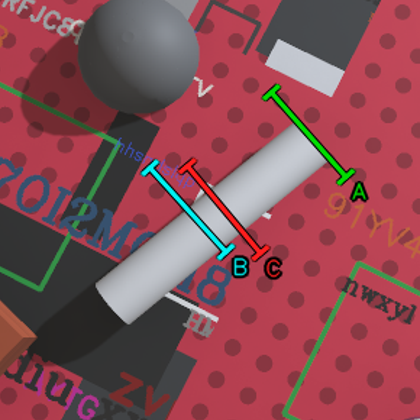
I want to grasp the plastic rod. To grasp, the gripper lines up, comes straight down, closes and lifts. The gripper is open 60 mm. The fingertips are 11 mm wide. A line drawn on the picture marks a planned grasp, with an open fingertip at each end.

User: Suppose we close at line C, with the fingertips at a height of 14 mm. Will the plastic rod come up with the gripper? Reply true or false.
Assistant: true
